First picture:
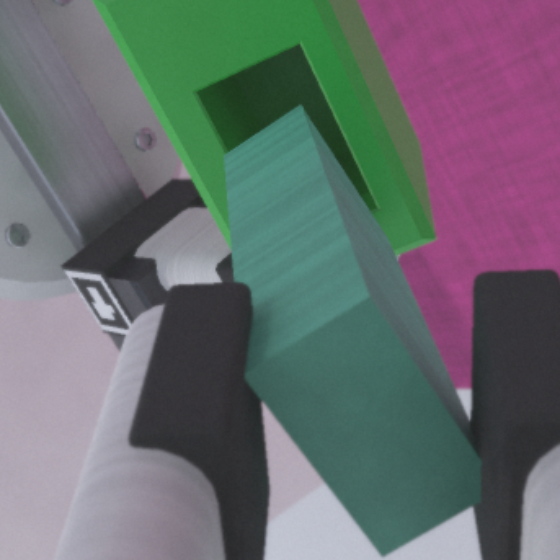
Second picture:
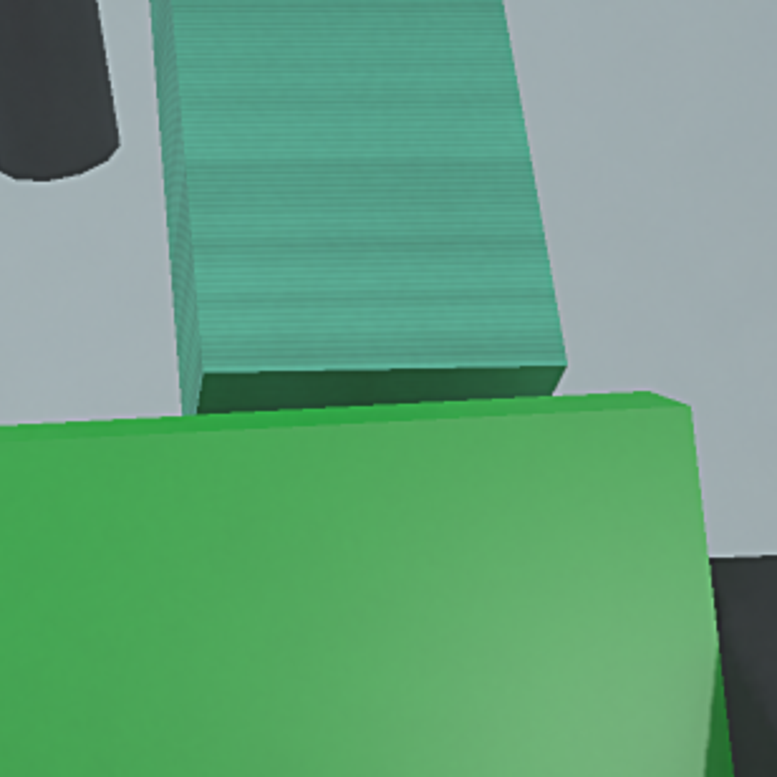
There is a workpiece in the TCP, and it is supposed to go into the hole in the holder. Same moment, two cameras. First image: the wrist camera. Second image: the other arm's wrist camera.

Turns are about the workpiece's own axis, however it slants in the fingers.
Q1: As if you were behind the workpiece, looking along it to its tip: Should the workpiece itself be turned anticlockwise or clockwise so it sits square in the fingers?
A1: Clockwise

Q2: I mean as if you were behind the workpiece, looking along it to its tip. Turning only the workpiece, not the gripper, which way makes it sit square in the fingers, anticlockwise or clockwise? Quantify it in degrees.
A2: Clockwise, 29 degrees

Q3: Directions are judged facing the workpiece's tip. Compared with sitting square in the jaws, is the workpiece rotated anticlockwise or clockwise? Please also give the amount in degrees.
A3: Clockwise, 29 degrees

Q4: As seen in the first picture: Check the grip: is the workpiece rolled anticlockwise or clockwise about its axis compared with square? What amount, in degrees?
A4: Anticlockwise, 29 degrees
